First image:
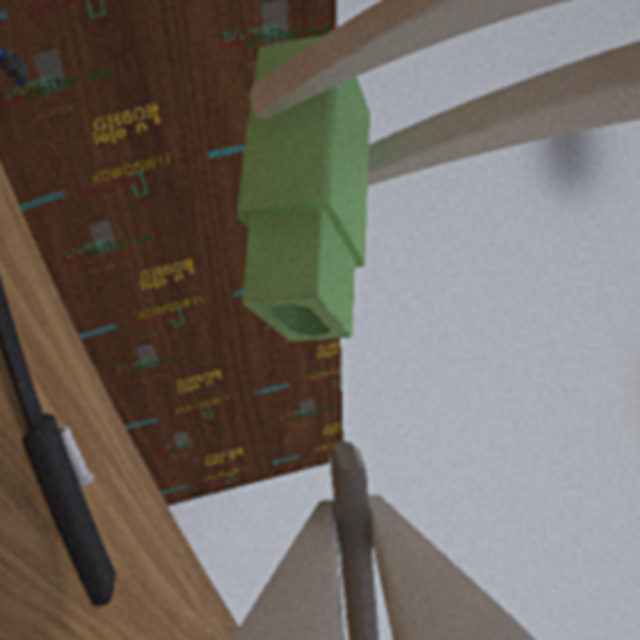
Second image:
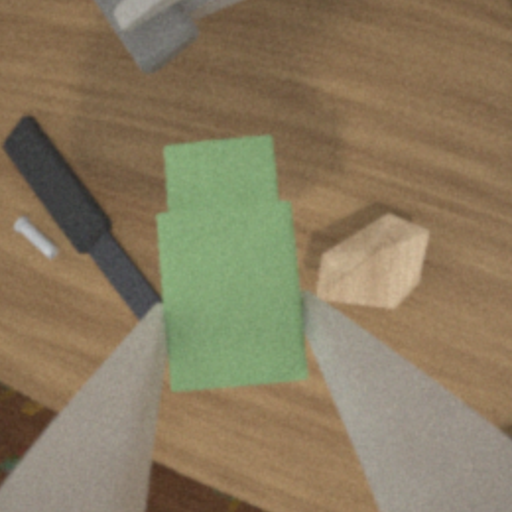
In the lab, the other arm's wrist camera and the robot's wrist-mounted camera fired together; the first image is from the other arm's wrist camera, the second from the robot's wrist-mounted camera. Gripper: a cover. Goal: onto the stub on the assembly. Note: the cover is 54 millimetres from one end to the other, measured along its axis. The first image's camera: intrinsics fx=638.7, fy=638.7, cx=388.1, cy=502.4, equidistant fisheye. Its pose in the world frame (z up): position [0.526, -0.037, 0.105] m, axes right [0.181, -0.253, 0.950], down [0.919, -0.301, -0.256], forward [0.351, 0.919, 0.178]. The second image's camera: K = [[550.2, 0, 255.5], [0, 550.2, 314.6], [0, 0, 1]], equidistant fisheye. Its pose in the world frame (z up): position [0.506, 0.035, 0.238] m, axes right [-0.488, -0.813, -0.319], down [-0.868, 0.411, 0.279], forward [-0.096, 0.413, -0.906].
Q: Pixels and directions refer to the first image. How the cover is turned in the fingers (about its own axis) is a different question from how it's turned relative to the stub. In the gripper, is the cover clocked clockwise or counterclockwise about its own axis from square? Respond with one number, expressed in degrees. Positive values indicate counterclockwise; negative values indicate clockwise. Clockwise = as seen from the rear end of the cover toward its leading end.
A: 3.4
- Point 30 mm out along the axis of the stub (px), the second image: [241, 152]
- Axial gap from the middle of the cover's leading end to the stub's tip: 0.024 m

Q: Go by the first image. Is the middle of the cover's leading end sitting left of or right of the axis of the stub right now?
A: Left

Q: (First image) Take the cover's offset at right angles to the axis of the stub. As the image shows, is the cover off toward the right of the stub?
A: No
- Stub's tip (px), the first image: [346, 454]

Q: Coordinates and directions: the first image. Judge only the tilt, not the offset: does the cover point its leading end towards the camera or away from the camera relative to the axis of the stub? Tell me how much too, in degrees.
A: Towards, 26.1 degrees

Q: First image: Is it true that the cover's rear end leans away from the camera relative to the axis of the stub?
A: Yes
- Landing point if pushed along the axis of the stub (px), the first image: [313, 449]
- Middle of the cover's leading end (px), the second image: [219, 149]
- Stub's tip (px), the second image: [173, 54]

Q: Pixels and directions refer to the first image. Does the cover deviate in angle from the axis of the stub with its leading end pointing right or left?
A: Left

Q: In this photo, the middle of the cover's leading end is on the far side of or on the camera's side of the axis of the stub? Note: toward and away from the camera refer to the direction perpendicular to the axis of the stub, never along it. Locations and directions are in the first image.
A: Far side

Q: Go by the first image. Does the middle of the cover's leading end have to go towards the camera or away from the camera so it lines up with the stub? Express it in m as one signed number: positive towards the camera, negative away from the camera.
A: 0.005

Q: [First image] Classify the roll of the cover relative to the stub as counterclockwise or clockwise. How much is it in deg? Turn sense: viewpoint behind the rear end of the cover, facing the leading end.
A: Clockwise, 19.1 degrees

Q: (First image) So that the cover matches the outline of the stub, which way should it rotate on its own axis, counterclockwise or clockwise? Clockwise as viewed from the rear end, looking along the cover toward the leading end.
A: Counterclockwise
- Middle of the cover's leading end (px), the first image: [301, 321]
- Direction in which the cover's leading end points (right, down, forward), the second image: [-0.09, -1.00, 0.03]
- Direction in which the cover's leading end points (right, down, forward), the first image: [-0.02, 1.00, -0.03]
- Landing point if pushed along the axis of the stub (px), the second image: [168, 73]
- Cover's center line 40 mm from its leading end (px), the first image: [313, 135]
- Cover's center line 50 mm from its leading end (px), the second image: [239, 366]

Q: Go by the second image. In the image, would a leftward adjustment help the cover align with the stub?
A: No

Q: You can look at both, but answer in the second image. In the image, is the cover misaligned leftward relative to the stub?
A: Yes
